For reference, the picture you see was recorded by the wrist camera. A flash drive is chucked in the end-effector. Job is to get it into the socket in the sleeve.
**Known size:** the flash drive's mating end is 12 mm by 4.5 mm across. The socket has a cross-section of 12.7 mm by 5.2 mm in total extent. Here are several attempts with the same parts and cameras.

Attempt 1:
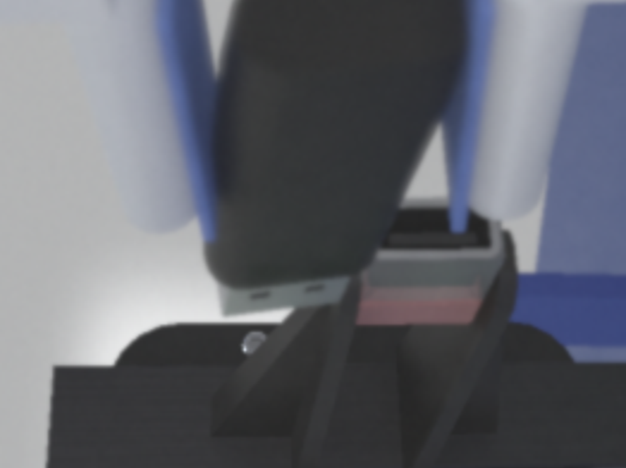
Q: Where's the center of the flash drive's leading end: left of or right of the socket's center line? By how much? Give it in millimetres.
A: Left, 14.7 mm
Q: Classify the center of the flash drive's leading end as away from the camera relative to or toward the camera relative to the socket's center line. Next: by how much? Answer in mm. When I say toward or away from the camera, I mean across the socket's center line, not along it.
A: Toward, 13.1 mm
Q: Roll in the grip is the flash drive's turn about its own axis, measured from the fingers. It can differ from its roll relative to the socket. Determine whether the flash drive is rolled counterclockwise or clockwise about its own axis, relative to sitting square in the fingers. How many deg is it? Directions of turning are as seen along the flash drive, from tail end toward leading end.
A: Counterclockwise, 8.6 degrees
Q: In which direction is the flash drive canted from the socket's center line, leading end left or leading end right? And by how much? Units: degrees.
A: Left, 4.9 degrees
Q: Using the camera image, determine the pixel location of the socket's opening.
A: (433, 228)
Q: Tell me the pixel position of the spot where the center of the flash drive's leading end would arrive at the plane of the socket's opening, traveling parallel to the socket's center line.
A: (277, 313)
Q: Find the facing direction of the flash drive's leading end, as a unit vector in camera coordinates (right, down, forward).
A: [-0.13, 0.42, 0.90]

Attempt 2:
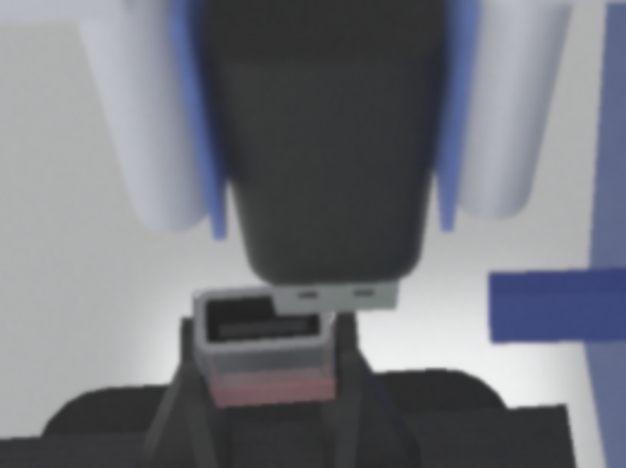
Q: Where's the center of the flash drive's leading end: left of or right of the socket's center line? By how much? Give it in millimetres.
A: Right, 7.9 mm
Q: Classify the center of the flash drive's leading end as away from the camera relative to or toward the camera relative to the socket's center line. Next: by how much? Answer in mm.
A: Toward, 2.2 mm
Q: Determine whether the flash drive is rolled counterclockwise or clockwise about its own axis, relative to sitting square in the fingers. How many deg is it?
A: 0.0 degrees
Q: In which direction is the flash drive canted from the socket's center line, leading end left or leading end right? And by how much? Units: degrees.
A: 0.0 degrees
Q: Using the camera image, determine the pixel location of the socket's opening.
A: (262, 317)
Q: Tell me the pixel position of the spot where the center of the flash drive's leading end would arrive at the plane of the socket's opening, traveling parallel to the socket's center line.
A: (337, 326)
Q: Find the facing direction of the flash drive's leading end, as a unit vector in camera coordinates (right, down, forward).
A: [0.02, 0.43, 0.90]
